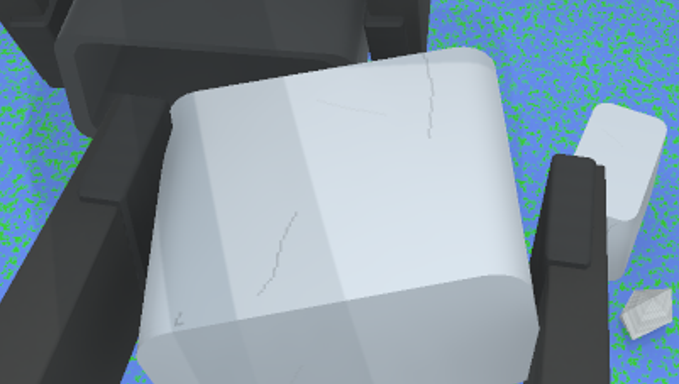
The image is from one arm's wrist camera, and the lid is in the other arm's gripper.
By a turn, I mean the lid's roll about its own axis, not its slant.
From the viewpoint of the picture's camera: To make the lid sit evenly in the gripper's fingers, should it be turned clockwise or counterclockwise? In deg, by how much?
13° clockwise
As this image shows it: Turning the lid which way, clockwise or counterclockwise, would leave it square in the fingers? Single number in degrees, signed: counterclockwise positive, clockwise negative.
-13
